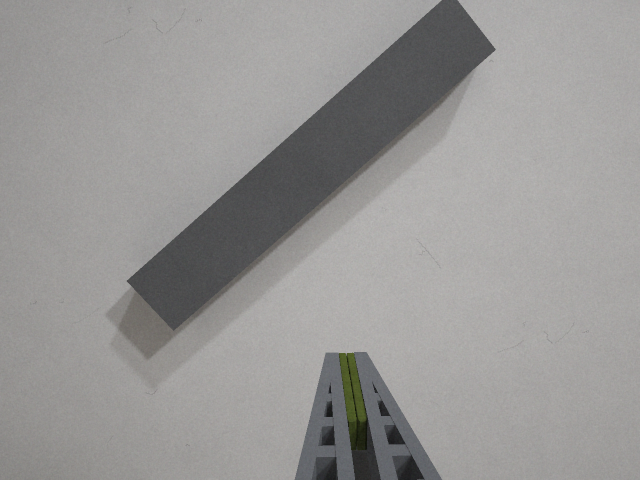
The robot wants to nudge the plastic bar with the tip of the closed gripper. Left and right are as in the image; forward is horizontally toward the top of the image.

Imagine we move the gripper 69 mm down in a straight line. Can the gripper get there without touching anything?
Yes.
